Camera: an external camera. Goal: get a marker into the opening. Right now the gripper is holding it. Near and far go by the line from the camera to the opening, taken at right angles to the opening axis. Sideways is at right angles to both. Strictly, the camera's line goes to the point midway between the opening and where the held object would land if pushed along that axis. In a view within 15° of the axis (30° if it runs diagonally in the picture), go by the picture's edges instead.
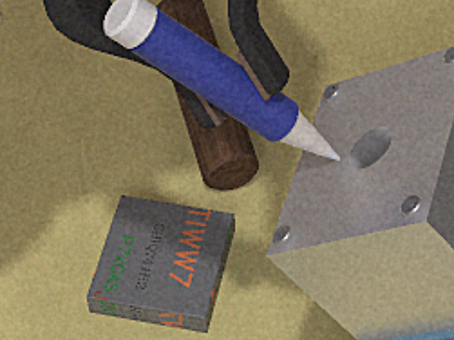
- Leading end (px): (338, 158)
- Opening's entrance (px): (370, 147)
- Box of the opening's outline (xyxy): [349, 127, 391, 168]
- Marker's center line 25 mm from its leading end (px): (280, 120)
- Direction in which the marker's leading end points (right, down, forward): [0.70, 0.50, 0.52]
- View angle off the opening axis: 57 degrees
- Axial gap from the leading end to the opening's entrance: 0.0003 m
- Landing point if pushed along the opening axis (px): (339, 159)

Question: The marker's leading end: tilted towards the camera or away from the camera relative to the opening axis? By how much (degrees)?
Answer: Away, 4 degrees

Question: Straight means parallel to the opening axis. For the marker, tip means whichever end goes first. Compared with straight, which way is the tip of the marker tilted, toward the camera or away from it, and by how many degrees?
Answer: Away from the camera, 4°

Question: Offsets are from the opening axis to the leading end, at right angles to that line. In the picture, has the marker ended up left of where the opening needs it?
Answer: Yes

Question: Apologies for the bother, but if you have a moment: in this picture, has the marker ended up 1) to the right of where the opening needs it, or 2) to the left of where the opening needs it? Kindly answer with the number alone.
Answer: 2

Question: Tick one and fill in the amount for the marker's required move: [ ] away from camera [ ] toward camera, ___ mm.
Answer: Toward camera, 7.3 mm

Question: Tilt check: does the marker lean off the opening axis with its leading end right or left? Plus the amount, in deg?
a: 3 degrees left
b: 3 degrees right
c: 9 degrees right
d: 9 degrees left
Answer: c

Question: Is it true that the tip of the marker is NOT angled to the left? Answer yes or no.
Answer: yes
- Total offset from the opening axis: 0.0116 m
